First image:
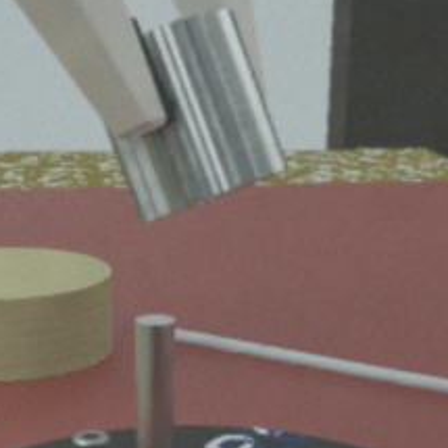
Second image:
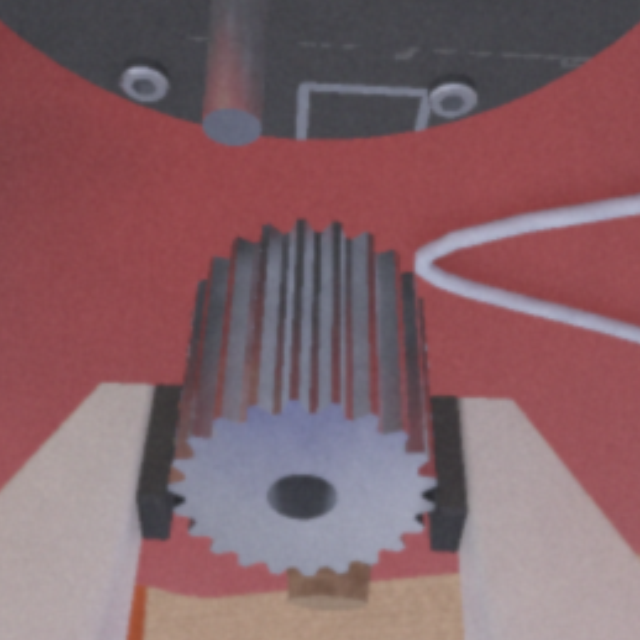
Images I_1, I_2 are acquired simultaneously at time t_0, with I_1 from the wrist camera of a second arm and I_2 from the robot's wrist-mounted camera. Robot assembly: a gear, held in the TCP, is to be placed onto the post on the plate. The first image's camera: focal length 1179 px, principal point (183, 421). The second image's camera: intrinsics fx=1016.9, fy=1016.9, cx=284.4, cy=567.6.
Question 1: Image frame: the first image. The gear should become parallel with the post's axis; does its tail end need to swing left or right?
Right
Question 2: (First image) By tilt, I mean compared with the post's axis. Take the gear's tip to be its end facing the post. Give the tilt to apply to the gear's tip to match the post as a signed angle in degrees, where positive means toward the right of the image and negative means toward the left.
-21°
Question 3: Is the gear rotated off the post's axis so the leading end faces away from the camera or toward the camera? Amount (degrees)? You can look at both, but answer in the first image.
12 deg toward
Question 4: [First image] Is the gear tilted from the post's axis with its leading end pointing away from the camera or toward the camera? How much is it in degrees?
12 deg toward
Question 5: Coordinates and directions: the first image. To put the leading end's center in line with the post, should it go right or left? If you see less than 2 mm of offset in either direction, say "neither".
Left
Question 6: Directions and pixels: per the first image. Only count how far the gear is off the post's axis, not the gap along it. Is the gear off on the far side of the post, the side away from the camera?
Yes
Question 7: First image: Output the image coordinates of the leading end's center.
(215, 197)
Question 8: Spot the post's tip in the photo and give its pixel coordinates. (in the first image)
(155, 319)
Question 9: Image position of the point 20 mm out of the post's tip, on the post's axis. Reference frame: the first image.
(154, 178)
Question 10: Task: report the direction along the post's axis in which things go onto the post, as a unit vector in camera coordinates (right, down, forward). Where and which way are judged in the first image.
[-0.01, 0.94, 0.35]
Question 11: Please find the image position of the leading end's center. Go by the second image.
(308, 318)
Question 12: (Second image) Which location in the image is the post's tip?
(231, 127)
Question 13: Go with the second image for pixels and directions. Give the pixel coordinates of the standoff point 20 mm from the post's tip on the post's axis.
(219, 322)
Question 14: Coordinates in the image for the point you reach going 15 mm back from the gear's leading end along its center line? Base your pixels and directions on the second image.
(304, 431)
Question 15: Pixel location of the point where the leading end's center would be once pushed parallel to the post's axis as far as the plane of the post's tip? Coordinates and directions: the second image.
(314, 164)
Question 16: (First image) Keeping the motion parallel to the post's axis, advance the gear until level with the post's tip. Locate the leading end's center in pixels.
(213, 311)
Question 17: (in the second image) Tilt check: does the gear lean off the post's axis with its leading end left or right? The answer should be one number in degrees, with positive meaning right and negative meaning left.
1
